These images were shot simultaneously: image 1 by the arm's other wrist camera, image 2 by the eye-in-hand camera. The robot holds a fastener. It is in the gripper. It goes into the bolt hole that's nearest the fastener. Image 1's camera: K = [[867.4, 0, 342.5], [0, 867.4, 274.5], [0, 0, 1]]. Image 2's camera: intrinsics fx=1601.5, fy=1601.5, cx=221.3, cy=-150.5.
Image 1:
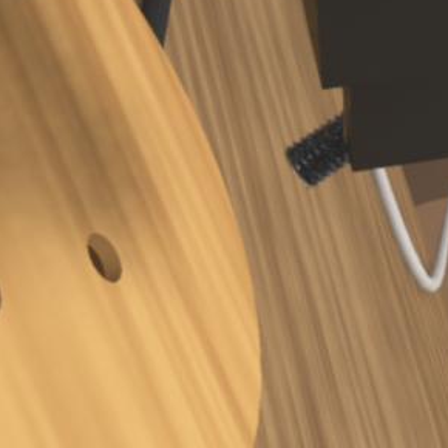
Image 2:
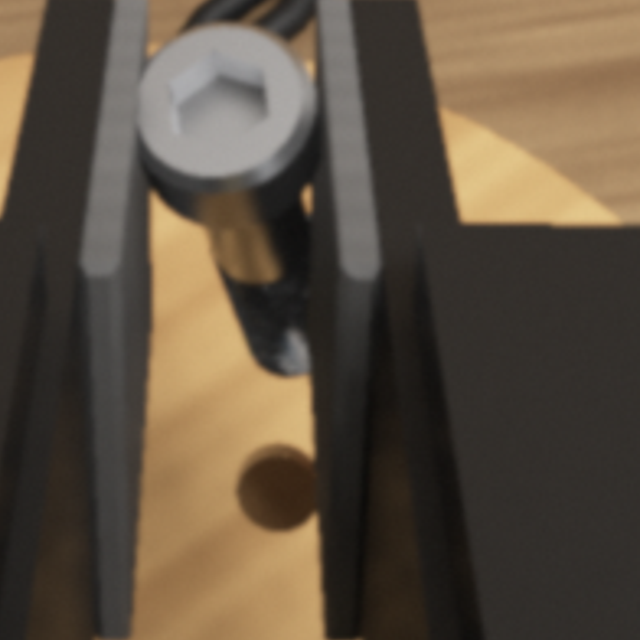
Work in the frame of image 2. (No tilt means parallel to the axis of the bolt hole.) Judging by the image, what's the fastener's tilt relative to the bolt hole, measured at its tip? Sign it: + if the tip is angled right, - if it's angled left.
8°
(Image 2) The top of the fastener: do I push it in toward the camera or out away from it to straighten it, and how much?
Out away from the camera, 4 degrees
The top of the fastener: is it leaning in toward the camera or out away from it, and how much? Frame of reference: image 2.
In toward the camera, 4 degrees
